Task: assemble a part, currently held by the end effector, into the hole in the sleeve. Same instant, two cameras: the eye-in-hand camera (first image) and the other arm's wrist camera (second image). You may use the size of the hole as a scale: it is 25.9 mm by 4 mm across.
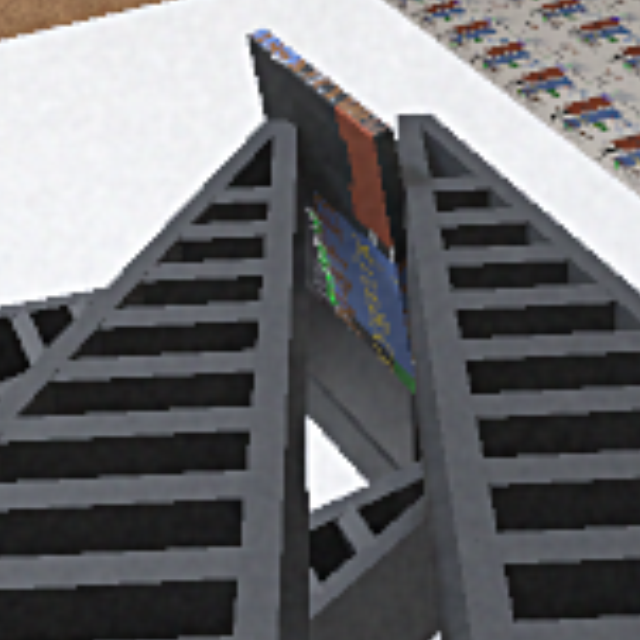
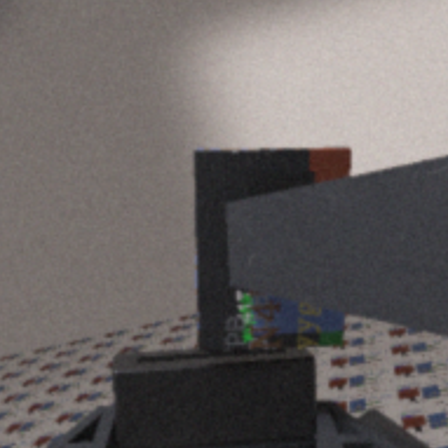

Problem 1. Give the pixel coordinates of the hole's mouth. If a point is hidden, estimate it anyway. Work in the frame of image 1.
(372, 280)
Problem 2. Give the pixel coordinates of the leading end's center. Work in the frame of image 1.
(363, 328)
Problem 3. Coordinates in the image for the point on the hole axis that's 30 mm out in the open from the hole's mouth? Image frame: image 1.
(354, 47)
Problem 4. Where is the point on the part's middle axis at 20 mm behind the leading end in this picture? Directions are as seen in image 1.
(334, 178)
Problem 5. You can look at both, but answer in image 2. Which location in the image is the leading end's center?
(270, 347)
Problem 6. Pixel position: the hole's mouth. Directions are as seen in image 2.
(211, 355)
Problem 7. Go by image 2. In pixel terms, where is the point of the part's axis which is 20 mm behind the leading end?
(272, 227)
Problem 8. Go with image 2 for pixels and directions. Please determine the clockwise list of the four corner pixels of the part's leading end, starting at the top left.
(197, 348), (340, 342), (343, 346), (198, 352)
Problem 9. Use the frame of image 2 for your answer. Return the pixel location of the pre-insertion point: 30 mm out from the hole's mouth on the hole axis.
(203, 178)
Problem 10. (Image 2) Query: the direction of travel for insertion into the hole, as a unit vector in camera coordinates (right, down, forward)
[0.04, 0.97, 0.23]
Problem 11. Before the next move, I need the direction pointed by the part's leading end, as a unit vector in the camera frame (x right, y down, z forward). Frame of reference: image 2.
[0.01, 0.94, 0.33]
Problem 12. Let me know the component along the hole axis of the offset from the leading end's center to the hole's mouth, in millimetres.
2.4 mm
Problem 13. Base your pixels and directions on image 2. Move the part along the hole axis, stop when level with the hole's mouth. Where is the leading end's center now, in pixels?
(270, 361)
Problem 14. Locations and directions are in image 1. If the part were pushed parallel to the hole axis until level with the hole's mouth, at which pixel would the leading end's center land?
(364, 346)
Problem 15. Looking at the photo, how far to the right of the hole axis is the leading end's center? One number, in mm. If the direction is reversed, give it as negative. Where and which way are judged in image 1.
-1.4
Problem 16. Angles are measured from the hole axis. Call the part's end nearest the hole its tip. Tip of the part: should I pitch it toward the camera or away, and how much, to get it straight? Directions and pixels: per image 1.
Toward, 4°
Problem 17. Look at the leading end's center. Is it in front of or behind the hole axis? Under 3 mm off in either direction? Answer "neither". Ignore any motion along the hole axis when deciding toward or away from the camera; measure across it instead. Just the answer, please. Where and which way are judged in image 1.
in front
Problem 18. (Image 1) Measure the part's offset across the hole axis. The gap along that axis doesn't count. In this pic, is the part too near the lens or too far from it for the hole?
Too near
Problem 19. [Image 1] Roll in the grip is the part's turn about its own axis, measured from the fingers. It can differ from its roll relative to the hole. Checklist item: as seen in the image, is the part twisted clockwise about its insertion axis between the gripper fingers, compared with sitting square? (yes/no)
No
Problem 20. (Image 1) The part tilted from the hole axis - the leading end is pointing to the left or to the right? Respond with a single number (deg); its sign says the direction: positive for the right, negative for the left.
5
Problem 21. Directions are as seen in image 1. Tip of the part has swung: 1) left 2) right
2
